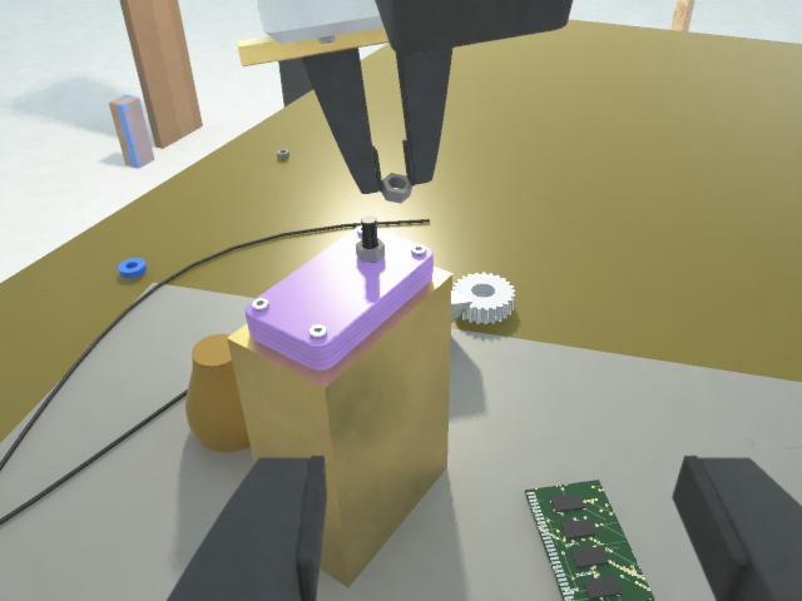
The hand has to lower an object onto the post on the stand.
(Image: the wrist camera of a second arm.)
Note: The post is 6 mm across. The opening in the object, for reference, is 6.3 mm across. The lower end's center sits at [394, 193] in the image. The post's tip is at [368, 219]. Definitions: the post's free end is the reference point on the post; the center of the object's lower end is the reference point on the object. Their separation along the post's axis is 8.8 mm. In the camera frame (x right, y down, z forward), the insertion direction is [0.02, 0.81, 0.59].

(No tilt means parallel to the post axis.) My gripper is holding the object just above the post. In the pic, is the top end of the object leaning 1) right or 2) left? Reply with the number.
1
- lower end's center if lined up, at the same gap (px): [367, 197]
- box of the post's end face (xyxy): [360, 215, 376, 223]
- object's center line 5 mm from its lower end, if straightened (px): [394, 181]
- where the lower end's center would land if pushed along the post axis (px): [395, 214]
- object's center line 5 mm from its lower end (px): [397, 183]
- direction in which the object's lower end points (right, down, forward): [-0.17, 0.62, 0.77]
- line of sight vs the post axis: 60°
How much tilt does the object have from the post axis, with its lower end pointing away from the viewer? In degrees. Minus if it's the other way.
+15
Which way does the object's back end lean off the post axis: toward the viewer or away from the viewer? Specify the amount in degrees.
toward, 15°
